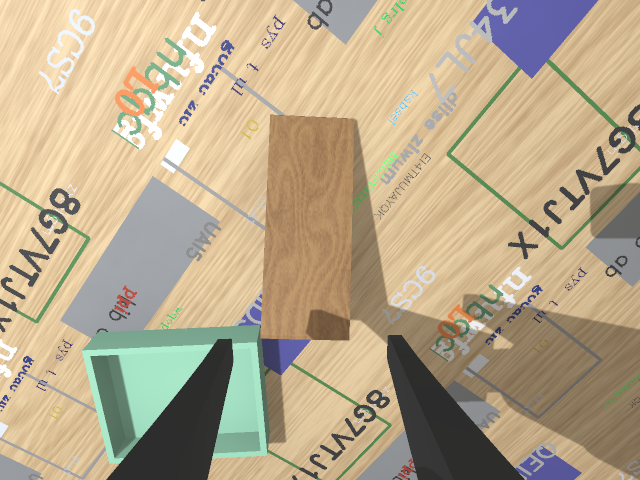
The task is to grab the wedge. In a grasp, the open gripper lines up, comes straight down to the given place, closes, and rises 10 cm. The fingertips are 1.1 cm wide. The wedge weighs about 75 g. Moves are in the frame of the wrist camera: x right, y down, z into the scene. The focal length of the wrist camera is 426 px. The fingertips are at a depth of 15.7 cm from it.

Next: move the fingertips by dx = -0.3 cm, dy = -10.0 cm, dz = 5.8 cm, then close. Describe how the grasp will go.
The fingers miss it, and close on air.

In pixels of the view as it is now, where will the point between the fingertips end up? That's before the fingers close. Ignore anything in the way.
(307, 121)

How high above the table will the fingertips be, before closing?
1.3 cm

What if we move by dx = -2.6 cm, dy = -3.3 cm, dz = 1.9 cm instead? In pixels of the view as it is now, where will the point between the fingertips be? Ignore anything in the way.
(248, 255)
